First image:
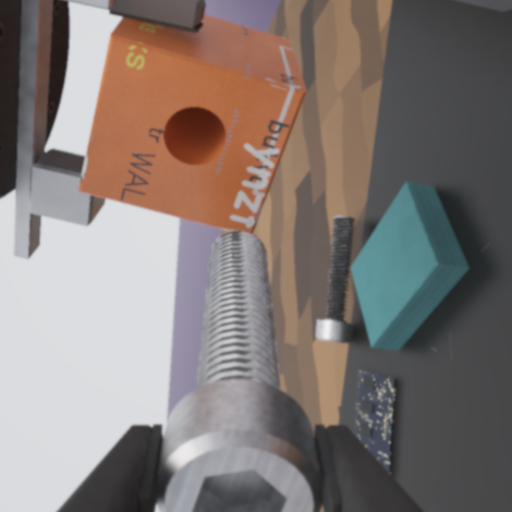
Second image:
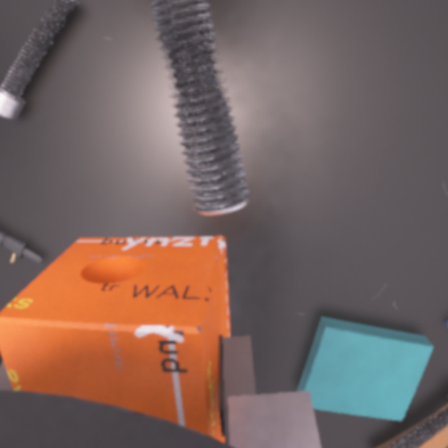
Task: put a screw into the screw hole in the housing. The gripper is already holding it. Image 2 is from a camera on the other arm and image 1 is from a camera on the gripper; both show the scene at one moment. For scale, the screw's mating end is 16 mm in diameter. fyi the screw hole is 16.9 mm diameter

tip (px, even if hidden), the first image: [238, 255]
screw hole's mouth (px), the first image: [194, 136]
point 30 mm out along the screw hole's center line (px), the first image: [187, 187]
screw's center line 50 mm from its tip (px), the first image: [238, 361]
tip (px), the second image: [222, 205]
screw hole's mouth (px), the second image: [113, 269]
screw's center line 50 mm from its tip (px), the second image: [183, 23]
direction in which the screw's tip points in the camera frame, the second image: [0.21, 0.92, 0.33]
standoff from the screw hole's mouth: 1.02 cm
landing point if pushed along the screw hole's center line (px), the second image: [224, 240]
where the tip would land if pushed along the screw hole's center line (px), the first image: [237, 235]
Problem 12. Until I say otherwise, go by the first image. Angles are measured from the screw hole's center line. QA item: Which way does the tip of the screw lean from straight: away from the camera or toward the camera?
The tip leans 8.2° away from the camera.
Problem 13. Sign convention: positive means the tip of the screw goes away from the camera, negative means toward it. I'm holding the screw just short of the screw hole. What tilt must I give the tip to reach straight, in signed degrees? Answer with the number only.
-8.2
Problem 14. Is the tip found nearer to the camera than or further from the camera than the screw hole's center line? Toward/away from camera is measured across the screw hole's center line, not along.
further
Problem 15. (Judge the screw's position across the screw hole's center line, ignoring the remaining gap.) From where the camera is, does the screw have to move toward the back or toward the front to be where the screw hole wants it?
front
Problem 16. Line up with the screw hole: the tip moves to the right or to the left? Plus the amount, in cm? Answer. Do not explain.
left, 1.33 cm
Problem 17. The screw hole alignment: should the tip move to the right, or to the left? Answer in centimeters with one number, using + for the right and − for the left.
-1.33
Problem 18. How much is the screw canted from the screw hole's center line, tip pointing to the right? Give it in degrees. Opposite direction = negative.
0.9
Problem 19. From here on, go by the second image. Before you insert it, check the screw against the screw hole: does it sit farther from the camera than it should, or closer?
Farther
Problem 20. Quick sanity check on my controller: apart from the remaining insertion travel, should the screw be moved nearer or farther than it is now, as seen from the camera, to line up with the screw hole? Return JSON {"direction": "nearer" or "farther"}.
{"direction": "nearer"}
